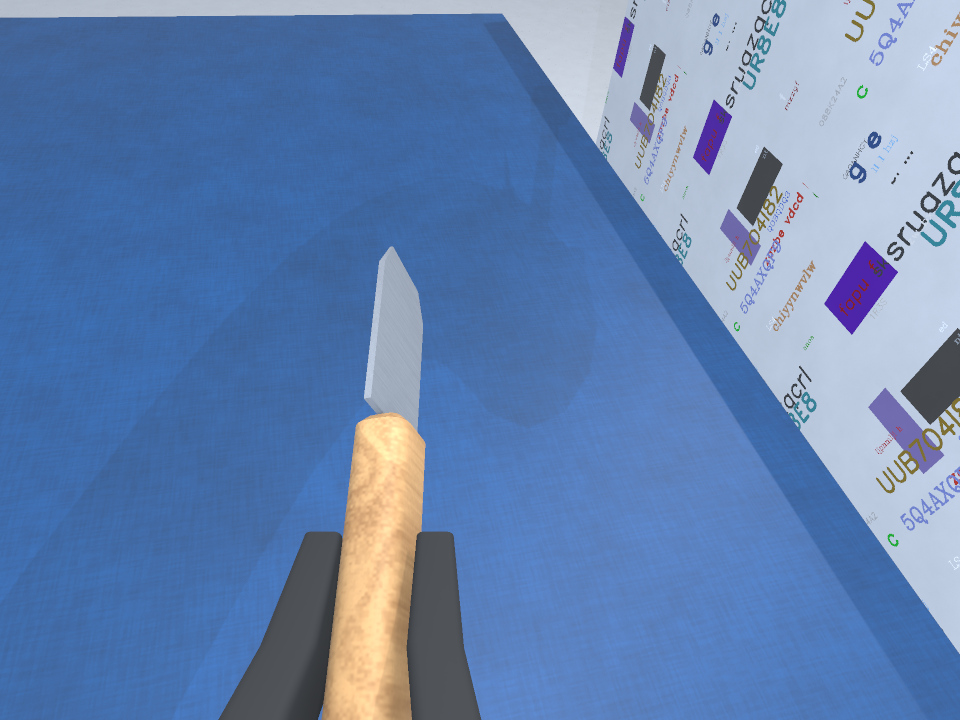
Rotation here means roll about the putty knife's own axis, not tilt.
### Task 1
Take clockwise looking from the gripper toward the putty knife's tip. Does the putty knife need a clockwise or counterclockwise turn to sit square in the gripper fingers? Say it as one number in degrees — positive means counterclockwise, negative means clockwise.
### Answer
-16

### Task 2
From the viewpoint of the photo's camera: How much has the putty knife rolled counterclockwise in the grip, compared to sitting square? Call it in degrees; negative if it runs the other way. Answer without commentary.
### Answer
16

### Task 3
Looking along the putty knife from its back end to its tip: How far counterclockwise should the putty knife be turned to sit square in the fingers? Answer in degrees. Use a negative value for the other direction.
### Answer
-16

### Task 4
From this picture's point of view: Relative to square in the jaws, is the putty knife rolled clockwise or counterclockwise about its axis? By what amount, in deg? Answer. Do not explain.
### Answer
Counterclockwise, 16 deg
